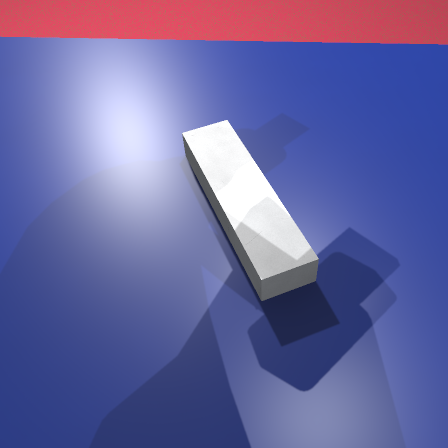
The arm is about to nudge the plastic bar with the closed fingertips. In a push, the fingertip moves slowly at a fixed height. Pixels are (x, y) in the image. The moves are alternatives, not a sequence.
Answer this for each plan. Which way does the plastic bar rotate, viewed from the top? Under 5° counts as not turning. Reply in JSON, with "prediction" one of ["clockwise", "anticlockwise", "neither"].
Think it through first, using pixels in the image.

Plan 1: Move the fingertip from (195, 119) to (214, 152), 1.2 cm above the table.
Center of mass: (242, 199)
The line of the push goes through the center of mass.
That leaves almost no lever to turn it.
Answer: {"prediction": "neither"}

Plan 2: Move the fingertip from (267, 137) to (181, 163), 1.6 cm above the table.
Center of mass: (242, 199)
Looking along the push, its line passes 5.1 cm right of the center of mass.
Pushing on the right turns it counterclockwise.
Answer: {"prediction": "anticlockwise"}

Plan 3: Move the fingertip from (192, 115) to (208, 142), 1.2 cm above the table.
Center of mass: (242, 199)
The line of the push goes through the center of mass.
That leaves almost no lever to turn it.
Answer: {"prediction": "neither"}

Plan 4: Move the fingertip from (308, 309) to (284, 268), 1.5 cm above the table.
Center of mass: (242, 199)
The line of the push goes through the center of mass.
That leaves almost no lever to turn it.
Answer: {"prediction": "neither"}
